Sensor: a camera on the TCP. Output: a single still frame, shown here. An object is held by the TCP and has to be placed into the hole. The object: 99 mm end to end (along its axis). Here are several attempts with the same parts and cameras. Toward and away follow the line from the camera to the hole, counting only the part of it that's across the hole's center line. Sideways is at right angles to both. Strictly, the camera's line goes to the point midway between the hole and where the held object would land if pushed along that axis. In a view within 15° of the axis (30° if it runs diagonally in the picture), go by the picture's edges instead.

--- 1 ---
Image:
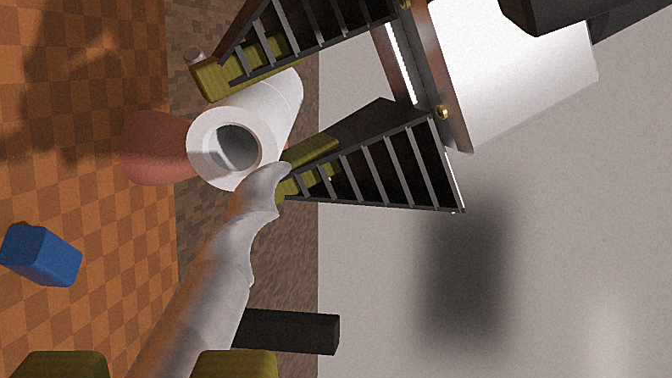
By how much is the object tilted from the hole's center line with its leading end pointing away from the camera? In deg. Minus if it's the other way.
3

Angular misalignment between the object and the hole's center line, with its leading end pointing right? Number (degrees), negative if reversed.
1

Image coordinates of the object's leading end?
x=271, y=172

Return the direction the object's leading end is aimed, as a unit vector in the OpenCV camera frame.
[-0.01, -0.40, 0.92]

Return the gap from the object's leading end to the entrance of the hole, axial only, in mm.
9

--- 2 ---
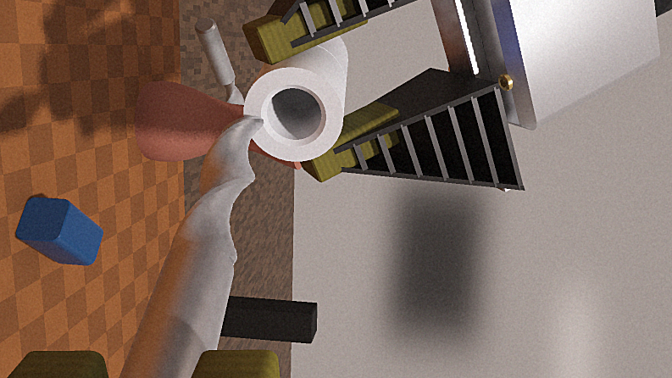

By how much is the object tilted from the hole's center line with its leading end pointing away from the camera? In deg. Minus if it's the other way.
-3

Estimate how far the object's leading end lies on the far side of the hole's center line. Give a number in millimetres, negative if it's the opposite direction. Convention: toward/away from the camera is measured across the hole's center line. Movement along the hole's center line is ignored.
7

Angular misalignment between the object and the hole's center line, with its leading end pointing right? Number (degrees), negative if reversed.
-4

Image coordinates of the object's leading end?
x=242, y=127

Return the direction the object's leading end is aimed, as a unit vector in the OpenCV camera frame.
[-0.08, -0.53, 0.84]

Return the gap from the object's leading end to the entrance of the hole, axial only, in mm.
2

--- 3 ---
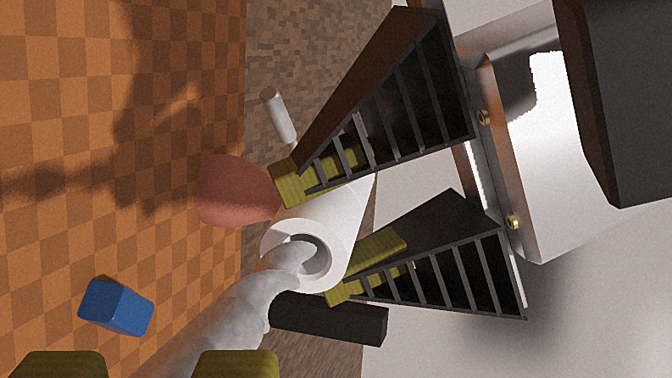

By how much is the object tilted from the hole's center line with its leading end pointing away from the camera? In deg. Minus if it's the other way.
19

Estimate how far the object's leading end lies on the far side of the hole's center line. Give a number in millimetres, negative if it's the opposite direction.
-3

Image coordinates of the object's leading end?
x=296, y=254

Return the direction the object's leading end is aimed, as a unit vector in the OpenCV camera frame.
[0.05, -0.15, 0.99]

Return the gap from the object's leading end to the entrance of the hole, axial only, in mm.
4

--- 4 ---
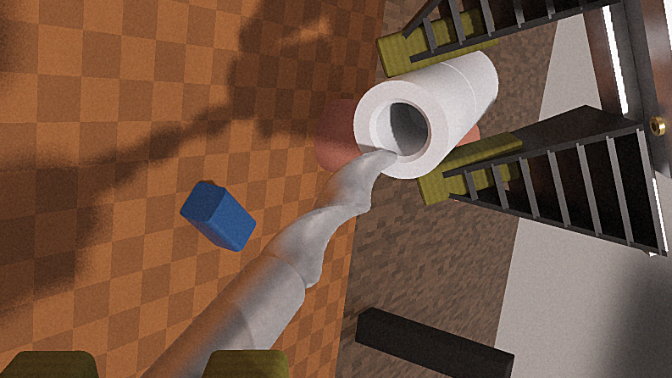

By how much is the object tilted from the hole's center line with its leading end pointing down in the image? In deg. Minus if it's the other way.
-4

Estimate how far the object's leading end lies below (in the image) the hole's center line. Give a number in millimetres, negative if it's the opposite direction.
8

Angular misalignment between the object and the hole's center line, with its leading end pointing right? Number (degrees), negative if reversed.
-4

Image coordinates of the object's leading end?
x=376, y=160

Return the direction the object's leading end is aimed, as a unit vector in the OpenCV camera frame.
[0.29, -0.43, 0.85]

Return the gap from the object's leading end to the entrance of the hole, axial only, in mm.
1

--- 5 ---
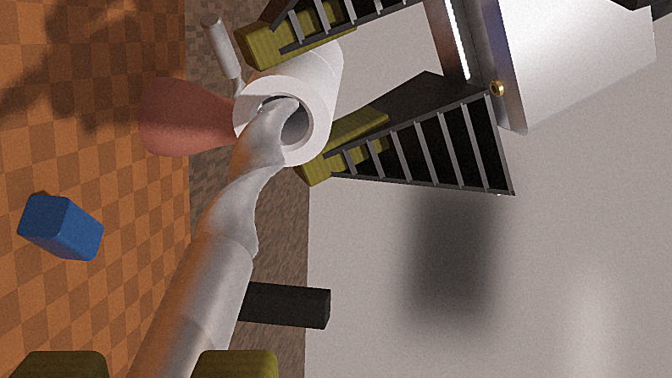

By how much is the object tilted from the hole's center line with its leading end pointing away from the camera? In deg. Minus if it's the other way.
-7

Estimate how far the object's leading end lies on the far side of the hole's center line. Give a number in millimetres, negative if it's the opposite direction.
-4

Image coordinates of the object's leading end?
x=277, y=109

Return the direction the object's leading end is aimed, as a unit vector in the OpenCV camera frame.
[0.02, -0.58, 0.81]

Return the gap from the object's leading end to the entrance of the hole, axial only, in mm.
3

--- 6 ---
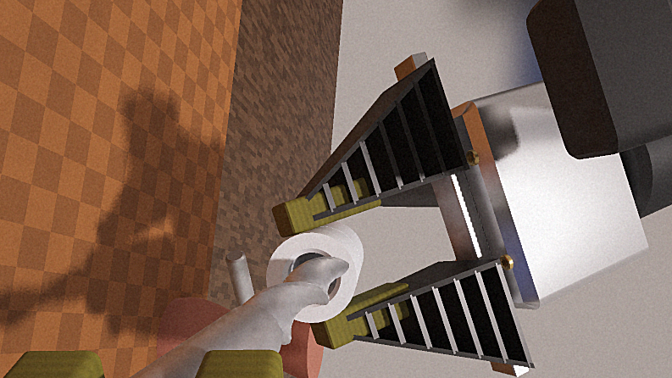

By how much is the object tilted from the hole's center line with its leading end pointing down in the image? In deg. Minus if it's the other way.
-4

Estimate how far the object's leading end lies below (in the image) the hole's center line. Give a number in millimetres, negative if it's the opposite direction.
-2

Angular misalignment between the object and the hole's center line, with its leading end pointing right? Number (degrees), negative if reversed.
9

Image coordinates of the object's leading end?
x=329, y=271

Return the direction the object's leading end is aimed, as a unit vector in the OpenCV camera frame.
[0.15, -0.09, 0.98]

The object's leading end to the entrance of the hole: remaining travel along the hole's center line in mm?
Unclear from nearly end-on: probably 0 to 12 mm. A look from the side would settle it.

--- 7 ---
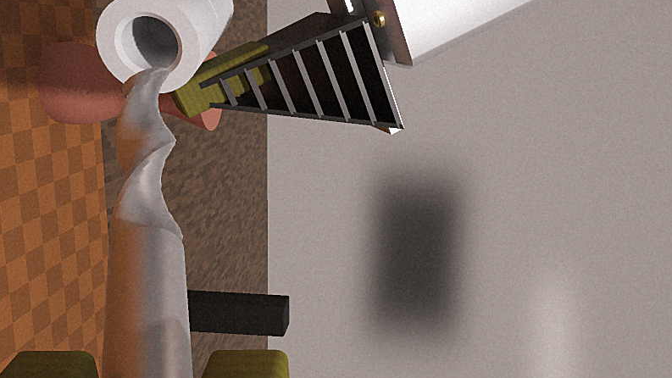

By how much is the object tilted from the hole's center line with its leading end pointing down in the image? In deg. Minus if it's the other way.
-13

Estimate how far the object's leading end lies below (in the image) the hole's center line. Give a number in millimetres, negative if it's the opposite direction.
5

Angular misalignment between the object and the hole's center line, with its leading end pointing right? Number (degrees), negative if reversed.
-12

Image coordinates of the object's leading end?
x=145, y=80

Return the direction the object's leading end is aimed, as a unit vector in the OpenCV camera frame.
[-0.29, -0.64, 0.71]

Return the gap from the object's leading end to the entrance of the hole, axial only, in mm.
14

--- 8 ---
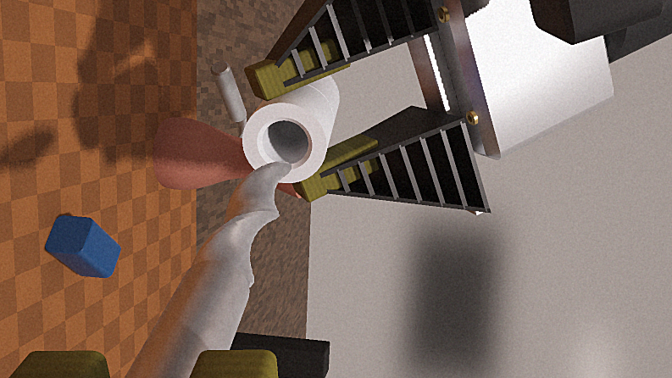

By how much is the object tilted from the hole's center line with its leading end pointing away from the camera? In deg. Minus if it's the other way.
0

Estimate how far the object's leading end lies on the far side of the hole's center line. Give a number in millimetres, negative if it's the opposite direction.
0

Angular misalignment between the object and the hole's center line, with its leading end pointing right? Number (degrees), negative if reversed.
0

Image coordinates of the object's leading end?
x=271, y=172

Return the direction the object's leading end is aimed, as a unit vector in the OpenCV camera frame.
[-0.01, -0.40, 0.92]

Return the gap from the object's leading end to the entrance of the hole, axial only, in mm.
23
